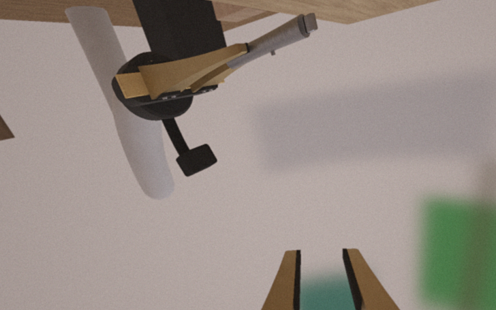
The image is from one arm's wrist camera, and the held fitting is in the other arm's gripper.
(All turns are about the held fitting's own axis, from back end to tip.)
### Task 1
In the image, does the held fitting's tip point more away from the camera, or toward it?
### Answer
toward
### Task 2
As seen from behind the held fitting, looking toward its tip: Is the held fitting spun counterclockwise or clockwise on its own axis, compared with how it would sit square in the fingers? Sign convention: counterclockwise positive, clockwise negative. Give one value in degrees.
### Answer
-4.1
